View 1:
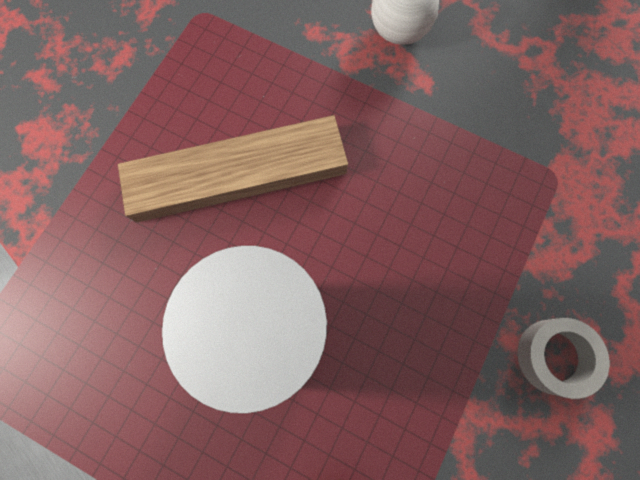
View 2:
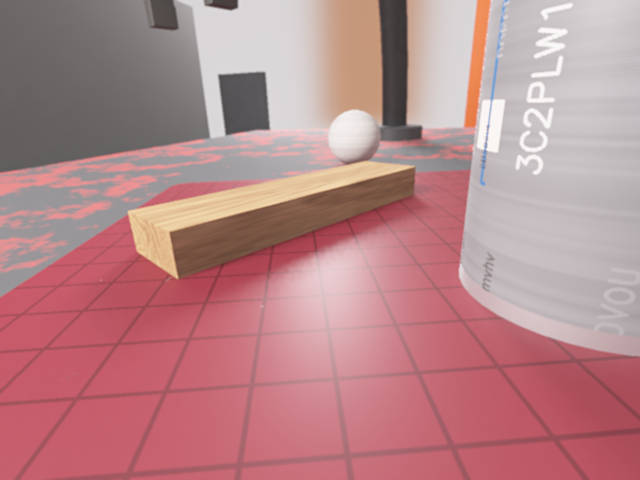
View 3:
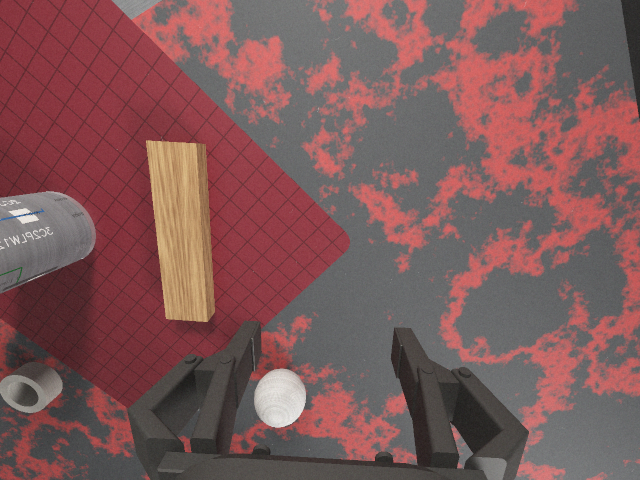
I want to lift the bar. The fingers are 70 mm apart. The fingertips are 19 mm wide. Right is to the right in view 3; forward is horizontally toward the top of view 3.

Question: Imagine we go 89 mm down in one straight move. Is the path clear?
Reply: Yes.
